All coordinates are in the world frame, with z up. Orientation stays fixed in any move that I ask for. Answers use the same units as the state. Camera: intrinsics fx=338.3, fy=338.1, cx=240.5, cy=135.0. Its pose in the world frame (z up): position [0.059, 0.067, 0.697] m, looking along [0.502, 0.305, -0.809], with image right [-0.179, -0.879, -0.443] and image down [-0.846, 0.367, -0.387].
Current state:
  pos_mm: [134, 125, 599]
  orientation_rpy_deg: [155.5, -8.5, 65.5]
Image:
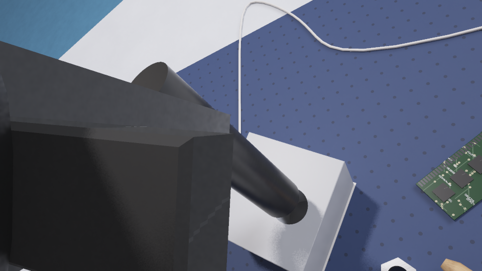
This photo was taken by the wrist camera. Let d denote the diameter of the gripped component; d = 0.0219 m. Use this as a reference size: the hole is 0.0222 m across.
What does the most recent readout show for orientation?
[155.5, -8.5, 65.5]
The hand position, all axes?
[134, 125, 599]
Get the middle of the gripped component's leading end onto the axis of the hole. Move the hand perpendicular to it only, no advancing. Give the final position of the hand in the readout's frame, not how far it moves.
[134, 126, 599]
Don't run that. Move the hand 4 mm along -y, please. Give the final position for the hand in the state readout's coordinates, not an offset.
[134, 121, 599]
